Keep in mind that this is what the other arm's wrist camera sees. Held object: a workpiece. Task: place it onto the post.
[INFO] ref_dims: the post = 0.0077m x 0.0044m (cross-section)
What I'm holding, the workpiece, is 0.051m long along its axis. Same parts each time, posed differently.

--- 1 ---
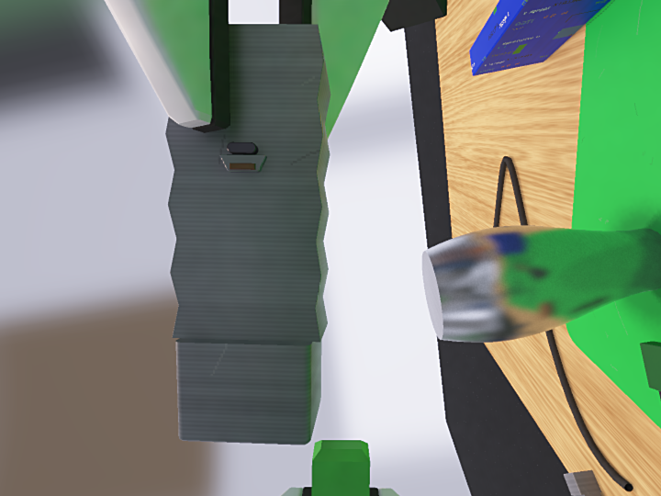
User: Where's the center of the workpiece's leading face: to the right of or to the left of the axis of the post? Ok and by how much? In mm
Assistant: Left, 12 mm
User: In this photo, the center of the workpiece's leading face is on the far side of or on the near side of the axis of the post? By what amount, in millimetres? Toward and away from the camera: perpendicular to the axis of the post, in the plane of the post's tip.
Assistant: Far side, 5 mm
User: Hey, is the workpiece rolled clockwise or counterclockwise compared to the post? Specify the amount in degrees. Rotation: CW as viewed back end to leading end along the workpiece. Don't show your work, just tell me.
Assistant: Clockwise, 3°
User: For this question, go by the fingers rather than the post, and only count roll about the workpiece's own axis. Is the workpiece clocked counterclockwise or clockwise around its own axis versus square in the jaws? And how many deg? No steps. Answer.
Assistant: Counterclockwise, 28°
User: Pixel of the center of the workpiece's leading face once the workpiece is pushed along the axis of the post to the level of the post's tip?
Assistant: (258, 431)
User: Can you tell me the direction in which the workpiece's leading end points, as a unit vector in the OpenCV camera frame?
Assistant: [-0.02, 0.99, 0.10]

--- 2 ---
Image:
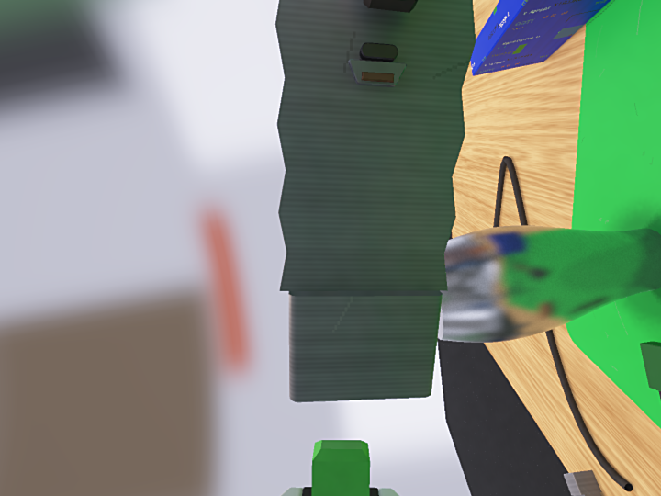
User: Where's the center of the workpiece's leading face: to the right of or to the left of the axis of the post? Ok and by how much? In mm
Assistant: Right, 2 mm
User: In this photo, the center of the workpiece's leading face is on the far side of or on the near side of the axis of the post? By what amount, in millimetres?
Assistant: 0 mm
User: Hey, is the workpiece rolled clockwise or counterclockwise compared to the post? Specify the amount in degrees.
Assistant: Counterclockwise, 6°
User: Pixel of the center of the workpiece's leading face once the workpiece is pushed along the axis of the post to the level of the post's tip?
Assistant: (353, 444)
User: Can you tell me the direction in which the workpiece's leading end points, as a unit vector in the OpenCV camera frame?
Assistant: [-0.04, 0.96, 0.26]

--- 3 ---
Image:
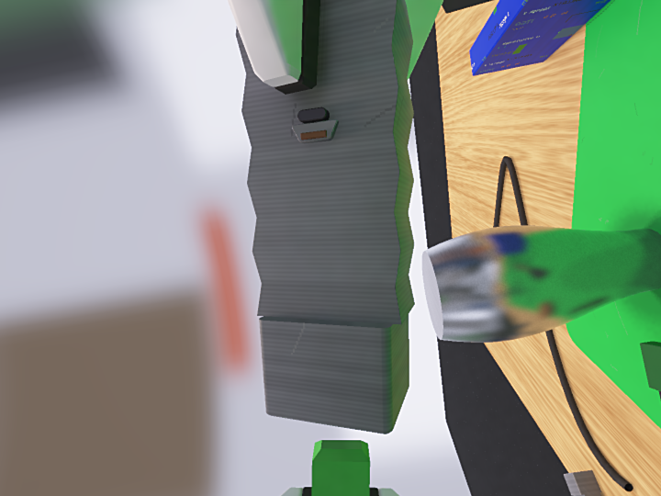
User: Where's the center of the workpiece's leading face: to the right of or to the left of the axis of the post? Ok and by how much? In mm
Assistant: 0 mm
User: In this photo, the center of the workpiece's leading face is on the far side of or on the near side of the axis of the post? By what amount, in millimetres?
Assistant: Far side, 2 mm
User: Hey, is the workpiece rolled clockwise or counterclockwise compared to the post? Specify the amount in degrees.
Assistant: Clockwise, 20°
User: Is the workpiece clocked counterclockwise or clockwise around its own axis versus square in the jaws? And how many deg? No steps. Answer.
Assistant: Counterclockwise, 13°
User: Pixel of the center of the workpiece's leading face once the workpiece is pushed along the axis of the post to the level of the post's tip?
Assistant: (341, 437)
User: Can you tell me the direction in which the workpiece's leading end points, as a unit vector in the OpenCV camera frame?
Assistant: [0.03, 0.99, 0.15]

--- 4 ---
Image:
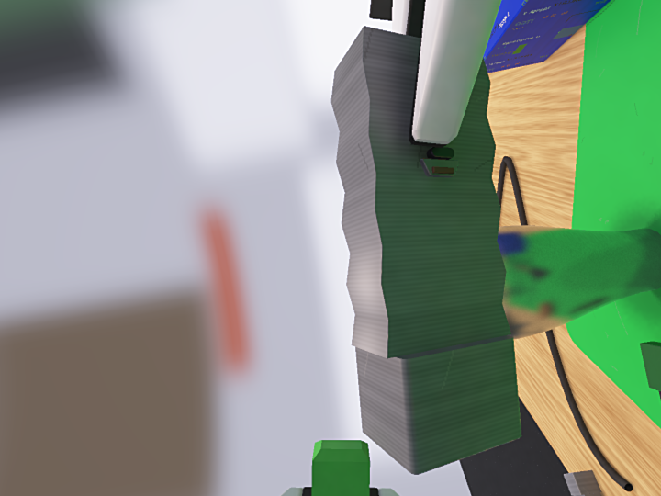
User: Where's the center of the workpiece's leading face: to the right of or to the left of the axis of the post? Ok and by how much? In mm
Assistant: Right, 13 mm
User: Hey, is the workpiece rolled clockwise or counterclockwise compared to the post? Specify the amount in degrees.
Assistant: Counterclockwise, 23°
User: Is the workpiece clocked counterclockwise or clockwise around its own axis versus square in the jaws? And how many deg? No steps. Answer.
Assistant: Counterclockwise, 24°
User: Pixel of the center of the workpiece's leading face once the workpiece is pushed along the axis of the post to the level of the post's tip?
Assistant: (437, 447)
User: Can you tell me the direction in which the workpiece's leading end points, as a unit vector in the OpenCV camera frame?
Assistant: [0.08, 1.00, 0.00]

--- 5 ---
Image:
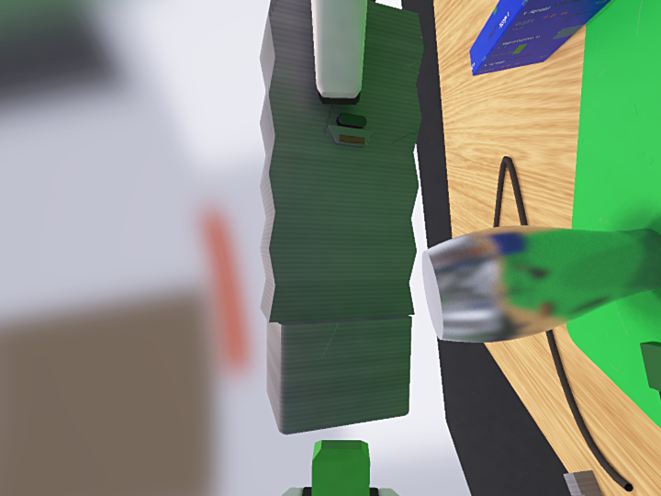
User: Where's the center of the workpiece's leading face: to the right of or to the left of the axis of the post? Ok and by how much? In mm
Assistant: Left, 1 mm
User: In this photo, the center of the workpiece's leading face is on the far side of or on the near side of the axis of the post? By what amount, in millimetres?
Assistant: Far side, 2 mm
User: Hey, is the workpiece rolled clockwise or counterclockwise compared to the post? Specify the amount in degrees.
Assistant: Counterclockwise, 19°
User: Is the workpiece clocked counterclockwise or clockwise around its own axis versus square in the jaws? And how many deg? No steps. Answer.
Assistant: Counterclockwise, 19°
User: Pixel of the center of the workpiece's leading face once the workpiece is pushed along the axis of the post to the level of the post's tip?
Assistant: (333, 438)
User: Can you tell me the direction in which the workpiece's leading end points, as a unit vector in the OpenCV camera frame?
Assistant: [-0.02, 1.00, 0.08]
